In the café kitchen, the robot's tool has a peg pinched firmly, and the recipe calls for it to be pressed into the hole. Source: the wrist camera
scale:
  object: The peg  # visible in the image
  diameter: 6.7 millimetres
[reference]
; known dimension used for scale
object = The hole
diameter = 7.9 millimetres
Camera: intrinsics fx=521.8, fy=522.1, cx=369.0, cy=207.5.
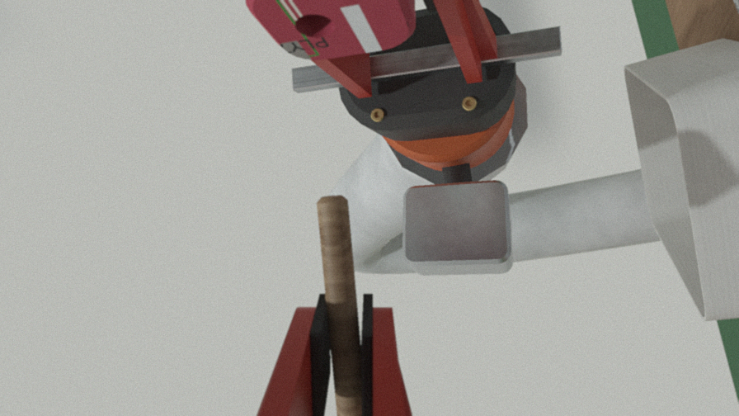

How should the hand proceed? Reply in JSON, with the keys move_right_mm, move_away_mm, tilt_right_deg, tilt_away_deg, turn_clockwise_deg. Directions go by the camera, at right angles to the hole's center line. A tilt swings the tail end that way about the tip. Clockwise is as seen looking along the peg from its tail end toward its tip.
{"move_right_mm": -4.3, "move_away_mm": -14.6, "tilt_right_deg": -7, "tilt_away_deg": -20, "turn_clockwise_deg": 0}
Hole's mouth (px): (314, 26)
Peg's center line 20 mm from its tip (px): (340, 288)
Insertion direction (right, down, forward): [0.00, -0.97, 0.25]
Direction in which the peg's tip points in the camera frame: [-0.08, -0.99, -0.11]
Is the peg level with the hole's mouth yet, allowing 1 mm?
No
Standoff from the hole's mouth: 31 mm
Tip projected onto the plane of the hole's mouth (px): (334, 65)
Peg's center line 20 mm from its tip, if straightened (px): (329, 292)
